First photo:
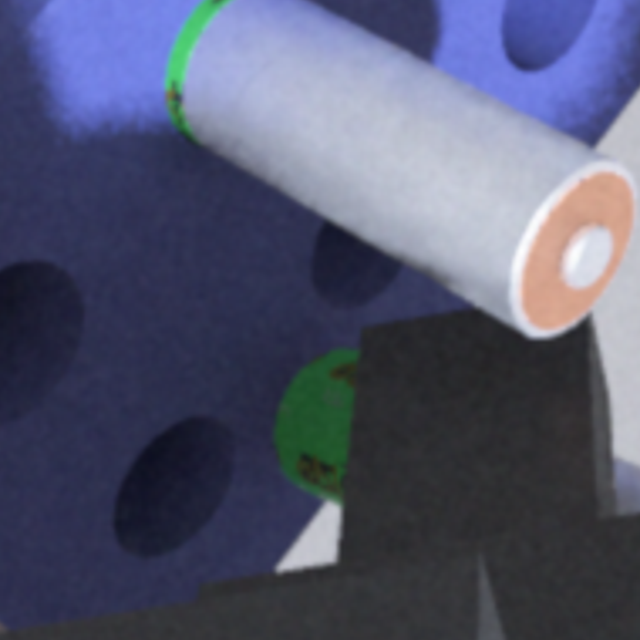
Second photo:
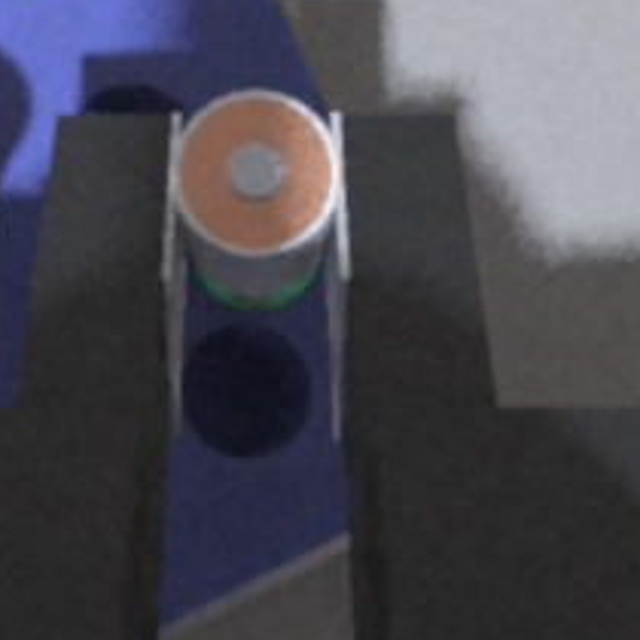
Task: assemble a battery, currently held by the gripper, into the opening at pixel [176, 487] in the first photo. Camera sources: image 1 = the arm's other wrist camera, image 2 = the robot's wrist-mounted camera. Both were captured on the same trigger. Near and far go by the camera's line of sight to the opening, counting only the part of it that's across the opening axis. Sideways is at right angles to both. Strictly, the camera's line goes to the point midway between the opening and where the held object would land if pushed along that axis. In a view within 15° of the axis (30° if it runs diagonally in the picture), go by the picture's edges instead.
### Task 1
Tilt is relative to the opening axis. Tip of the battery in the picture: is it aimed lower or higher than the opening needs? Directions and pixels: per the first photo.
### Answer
lower

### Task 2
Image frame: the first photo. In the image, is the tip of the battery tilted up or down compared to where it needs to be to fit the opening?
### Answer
down

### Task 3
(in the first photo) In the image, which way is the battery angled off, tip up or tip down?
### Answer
Tip down

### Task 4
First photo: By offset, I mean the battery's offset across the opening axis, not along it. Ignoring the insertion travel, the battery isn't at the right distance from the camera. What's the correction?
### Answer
Bring it closer to the camera.

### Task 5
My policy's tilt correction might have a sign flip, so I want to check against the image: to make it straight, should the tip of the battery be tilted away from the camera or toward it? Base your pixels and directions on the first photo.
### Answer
The tip should be tilted toward the camera.

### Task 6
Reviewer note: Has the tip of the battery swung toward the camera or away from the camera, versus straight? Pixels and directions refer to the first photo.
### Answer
The tip has swung 13° away from the camera.

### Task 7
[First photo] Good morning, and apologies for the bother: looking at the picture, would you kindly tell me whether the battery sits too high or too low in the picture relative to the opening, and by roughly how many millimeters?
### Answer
Too high, by 13.4 mm

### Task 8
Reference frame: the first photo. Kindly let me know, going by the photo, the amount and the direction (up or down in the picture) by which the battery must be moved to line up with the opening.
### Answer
Down, 13.4 mm
